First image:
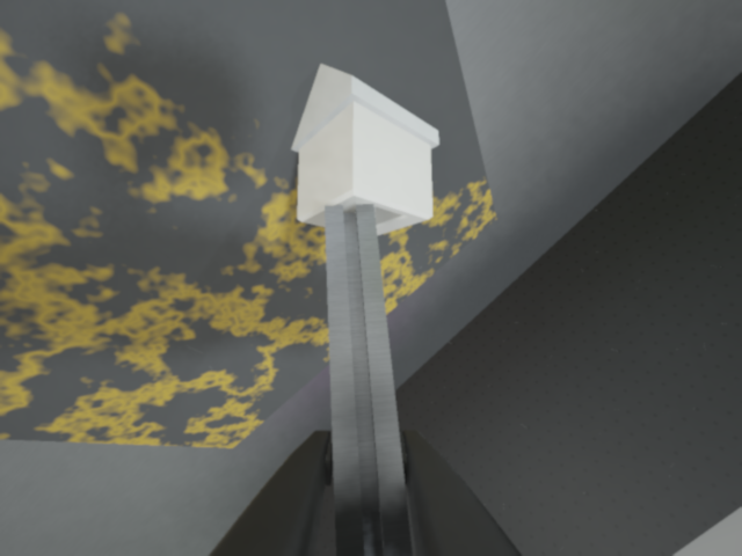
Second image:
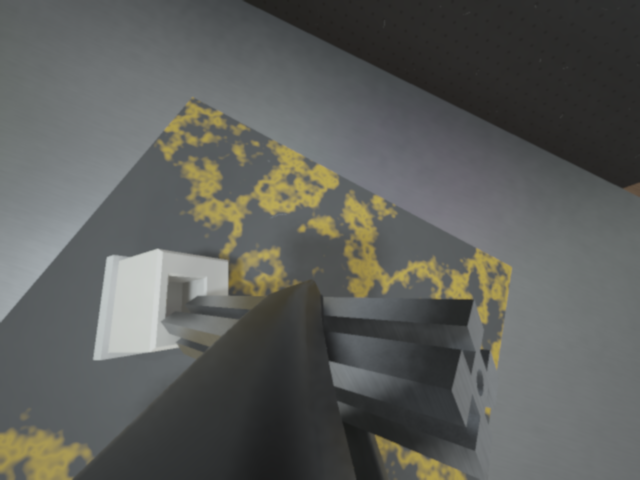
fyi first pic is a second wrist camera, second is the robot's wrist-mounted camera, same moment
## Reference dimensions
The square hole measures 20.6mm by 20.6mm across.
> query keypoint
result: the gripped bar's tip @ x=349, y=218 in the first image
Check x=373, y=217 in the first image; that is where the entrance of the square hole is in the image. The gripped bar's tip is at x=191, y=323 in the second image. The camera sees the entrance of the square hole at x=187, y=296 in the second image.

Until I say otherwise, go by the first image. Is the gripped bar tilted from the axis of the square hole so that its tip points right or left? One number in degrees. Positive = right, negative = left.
-4
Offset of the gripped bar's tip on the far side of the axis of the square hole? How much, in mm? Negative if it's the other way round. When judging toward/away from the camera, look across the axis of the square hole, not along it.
-9
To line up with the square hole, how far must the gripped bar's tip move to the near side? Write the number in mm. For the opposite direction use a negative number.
-9
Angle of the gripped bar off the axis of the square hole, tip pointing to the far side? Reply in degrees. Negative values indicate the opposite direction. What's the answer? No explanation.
15
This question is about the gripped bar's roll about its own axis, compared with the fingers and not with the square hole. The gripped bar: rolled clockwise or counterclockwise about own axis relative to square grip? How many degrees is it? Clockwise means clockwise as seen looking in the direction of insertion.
2 degrees clockwise
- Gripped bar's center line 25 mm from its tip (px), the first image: x=353, y=270
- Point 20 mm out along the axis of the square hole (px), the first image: x=373, y=259
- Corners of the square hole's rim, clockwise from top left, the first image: x=342, y=218, x=371, y=206, x=404, y=216, x=375, y=227
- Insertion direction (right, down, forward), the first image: [-0.01, -0.99, 0.14]
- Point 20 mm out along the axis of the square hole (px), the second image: x=214, y=292
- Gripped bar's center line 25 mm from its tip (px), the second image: x=213, y=328
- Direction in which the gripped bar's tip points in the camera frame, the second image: [-0.72, 0.14, 0.68]
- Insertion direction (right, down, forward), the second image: [-0.87, 0.20, 0.45]
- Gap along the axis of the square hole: 3 mm
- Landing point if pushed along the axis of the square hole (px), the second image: x=186, y=324
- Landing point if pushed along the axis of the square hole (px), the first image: x=349, y=211
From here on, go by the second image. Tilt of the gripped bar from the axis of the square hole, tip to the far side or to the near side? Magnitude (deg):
15 degrees to the far side
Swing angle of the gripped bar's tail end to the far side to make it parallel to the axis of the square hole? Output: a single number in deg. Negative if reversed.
15
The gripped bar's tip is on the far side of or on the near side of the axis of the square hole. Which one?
Near side
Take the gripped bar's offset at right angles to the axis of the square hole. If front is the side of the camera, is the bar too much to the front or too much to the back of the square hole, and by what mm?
Too much to the front, 1 mm.
